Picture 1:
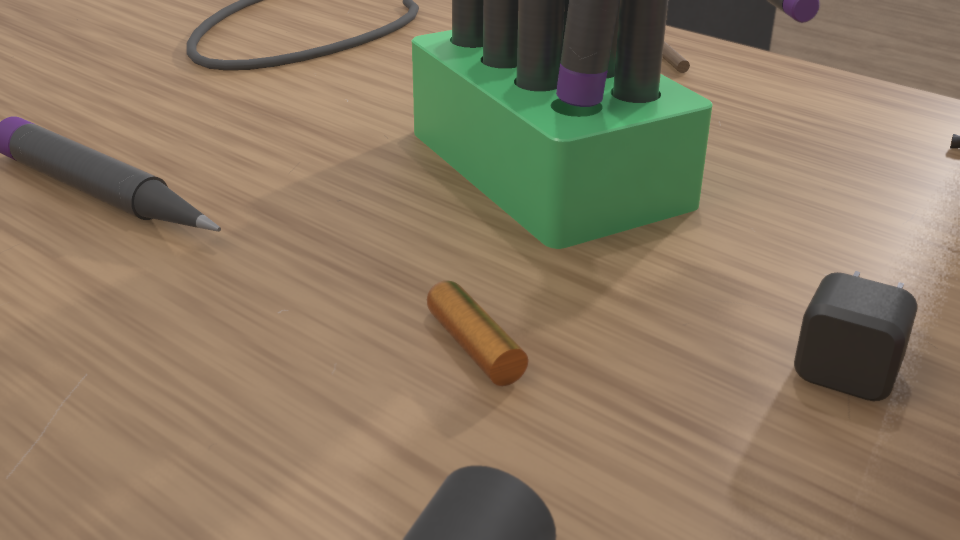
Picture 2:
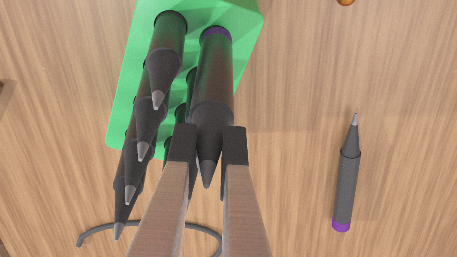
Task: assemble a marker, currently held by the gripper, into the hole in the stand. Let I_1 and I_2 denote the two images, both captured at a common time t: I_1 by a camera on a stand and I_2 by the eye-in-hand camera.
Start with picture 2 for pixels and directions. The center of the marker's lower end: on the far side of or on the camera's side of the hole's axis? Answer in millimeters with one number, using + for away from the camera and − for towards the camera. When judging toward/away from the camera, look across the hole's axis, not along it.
-1.3
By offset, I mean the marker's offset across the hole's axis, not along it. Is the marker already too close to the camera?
Yes
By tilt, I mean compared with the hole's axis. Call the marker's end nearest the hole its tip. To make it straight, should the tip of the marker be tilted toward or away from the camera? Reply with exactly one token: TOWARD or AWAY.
TOWARD
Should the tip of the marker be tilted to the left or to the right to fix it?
The tip should be tilted to the left.
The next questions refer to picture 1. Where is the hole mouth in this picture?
(576, 106)
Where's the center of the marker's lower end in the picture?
(579, 98)
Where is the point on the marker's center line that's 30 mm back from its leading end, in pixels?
(592, 12)
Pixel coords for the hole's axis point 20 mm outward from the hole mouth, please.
(579, 50)
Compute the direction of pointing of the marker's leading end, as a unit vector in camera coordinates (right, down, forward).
[-0.10, 0.84, 0.53]
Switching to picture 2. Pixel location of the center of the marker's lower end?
(217, 40)
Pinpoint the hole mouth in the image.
(215, 41)
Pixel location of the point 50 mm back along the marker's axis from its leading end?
(214, 79)
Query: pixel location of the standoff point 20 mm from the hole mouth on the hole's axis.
(216, 56)
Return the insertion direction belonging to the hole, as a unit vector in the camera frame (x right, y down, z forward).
[-0.06, -0.57, 0.82]
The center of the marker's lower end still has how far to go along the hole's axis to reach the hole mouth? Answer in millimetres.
3.4 mm
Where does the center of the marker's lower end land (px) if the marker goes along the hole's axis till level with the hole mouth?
(217, 38)
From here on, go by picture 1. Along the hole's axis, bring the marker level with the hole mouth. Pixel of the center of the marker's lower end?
(578, 108)
